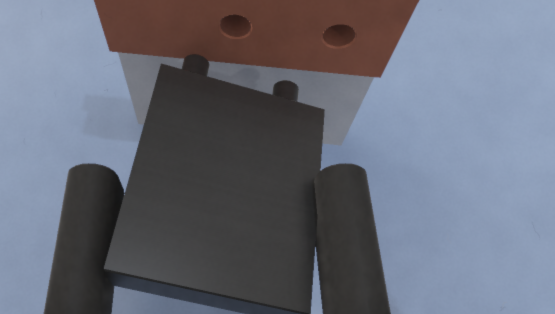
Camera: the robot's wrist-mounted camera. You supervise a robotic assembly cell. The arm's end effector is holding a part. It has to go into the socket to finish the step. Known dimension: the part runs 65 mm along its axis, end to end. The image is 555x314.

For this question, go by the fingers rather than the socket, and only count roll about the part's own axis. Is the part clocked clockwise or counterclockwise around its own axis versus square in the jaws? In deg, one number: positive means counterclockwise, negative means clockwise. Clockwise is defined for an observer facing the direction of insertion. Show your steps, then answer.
Across its tip, its midline runs from [184, 57] to [297, 90]
Square in the fingers, that would run from [184, 66] to [301, 82]
So it's rolled about 13° clockwise
So: -13
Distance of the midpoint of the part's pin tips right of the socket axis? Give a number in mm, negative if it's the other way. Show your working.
Tip at [242, 74], socket at [286, 32]
Gap along the axis ≈ 3.1 mm
Pushed straight in, it lands at [243, 66]
Its miss has a component of 39.9 px left
Scale that way ≈ 3.57 px/mm
Offset = 39.9 / 3.57 = 11.2 mm
So: -11.2
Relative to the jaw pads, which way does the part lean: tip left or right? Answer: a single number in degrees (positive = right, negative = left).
9
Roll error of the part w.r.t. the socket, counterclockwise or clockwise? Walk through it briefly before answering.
Across its tip, its midline runs from [184, 57] to [297, 90]
Matched to the socket, that would run from [184, 66] to [301, 82]
So it's rolled about 13° clockwise
So: clockwise
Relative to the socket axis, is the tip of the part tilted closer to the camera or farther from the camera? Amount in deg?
0°
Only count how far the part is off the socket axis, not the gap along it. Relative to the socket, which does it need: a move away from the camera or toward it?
toward
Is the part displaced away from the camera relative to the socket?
Yes
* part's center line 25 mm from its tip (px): [229, 147]
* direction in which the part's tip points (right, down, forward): [0.16, -0.87, 0.46]
